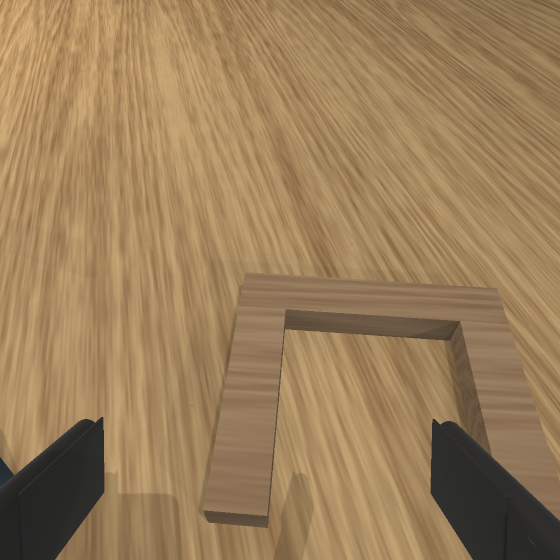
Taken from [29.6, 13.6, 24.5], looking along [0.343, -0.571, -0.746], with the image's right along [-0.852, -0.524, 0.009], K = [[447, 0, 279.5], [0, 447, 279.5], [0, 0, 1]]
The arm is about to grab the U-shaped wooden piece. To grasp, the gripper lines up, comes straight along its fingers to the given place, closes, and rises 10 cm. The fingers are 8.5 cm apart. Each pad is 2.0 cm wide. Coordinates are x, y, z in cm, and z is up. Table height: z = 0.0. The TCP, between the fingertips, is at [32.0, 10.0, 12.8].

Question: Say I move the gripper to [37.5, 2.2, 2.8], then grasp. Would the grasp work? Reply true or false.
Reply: true

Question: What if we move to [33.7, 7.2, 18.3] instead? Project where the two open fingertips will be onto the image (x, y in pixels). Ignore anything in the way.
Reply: [73, 211] and [466, 215]

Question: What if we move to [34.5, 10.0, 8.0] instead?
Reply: [94, 469] and [330, 470]

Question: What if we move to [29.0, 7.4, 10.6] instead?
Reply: [259, 461] and [536, 462]
